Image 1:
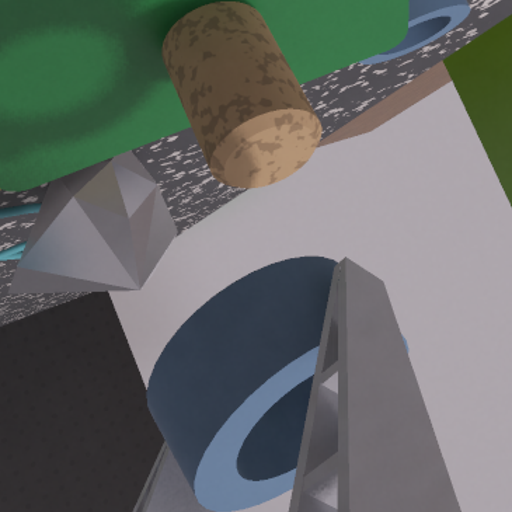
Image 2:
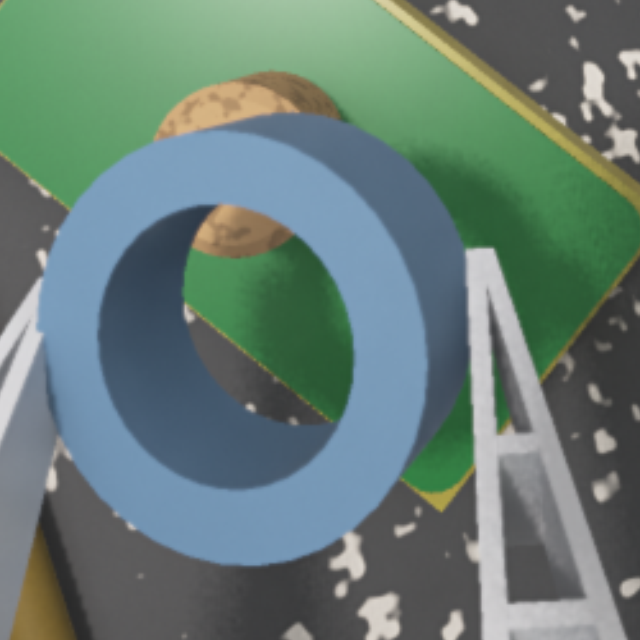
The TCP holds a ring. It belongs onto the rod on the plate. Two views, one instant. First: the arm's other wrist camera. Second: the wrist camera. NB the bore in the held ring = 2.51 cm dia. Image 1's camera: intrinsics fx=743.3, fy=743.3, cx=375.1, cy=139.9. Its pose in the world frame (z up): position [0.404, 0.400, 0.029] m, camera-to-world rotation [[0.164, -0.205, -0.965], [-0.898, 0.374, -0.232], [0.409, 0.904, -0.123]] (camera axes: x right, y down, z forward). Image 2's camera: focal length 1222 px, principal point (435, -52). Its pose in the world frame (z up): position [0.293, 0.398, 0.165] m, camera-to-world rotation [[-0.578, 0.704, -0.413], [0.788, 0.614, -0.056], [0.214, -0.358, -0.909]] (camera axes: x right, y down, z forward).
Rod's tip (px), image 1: (271, 157)
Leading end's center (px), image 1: (256, 344)
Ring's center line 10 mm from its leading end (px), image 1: (288, 390)
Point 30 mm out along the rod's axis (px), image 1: (336, 291)
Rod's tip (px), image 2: (231, 172)
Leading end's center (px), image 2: (294, 300)
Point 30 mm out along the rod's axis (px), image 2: (174, 210)
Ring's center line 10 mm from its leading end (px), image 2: (252, 327)
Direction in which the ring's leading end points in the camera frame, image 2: [0.29, 0.02, 0.96]
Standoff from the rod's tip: 32.0 mm
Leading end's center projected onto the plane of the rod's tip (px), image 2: (331, 240)
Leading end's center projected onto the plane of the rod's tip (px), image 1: (194, 192)
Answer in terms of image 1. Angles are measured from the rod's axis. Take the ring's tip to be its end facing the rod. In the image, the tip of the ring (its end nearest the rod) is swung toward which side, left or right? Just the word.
left
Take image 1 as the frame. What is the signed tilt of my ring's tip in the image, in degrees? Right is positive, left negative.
-11°
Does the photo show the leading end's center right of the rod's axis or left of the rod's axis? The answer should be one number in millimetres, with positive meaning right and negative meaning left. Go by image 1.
-15.5
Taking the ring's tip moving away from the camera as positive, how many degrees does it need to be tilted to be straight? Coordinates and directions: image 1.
-10°
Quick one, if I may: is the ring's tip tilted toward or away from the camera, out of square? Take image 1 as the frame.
Away
